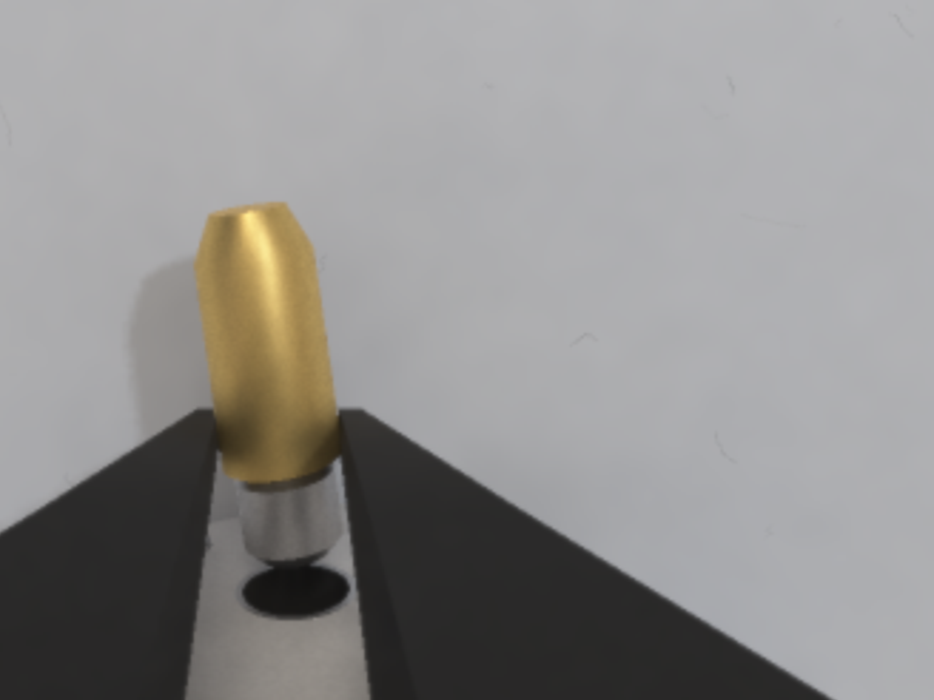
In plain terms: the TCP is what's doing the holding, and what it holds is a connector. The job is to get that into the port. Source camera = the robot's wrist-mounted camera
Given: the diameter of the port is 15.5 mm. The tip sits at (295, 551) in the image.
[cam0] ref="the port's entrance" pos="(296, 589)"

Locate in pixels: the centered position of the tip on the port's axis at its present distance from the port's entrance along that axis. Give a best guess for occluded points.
(295, 568)
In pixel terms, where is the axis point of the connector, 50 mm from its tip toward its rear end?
(248, 218)
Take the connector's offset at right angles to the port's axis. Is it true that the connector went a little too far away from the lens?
Yes
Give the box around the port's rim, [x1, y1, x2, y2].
[242, 564, 349, 616]
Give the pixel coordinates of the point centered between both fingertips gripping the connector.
(279, 424)
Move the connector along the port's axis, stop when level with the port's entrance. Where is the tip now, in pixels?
(296, 571)
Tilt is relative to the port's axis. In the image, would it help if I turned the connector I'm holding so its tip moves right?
No
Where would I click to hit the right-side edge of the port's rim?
(349, 586)
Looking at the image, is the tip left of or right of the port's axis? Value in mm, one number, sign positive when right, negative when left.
0.2
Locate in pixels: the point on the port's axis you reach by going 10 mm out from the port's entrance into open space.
(293, 519)
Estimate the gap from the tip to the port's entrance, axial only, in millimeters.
3.0 mm
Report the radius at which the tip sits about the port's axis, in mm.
5.5 mm
